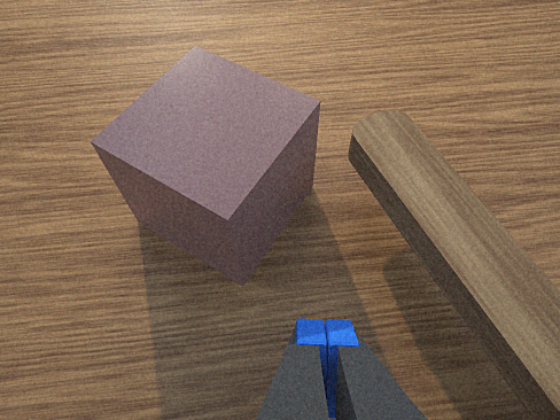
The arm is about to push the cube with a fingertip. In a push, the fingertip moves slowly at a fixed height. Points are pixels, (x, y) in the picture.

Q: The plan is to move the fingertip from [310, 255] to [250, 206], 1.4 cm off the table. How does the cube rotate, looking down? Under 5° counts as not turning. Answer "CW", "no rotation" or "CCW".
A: no rotation
